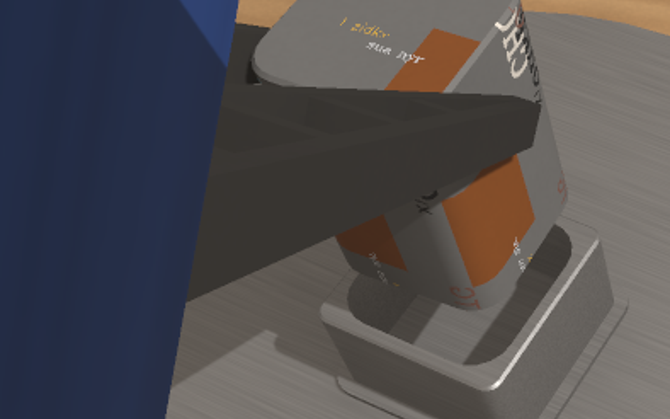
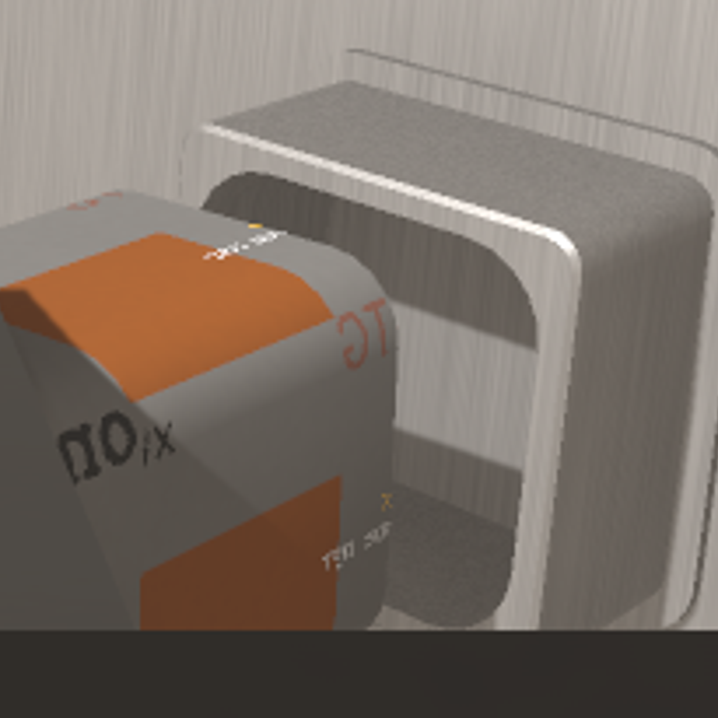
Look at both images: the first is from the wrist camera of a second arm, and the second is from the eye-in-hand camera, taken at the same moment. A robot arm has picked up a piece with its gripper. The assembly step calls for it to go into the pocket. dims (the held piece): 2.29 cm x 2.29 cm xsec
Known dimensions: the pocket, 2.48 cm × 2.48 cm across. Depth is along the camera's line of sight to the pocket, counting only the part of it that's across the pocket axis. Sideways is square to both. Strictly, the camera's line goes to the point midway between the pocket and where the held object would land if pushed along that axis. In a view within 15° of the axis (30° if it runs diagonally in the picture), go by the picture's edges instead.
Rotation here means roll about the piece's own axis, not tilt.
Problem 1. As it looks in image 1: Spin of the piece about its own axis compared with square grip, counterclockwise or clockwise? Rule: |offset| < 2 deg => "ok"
ok
